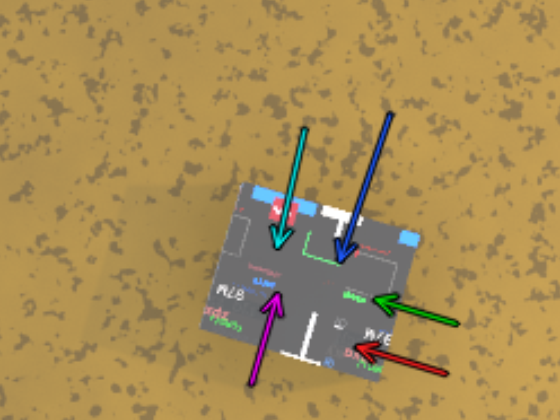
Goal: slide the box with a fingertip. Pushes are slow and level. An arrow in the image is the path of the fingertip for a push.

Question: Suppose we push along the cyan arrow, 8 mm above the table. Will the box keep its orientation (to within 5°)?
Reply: No.

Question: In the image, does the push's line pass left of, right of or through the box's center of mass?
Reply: Left of it

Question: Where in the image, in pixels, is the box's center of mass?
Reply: [307, 280]
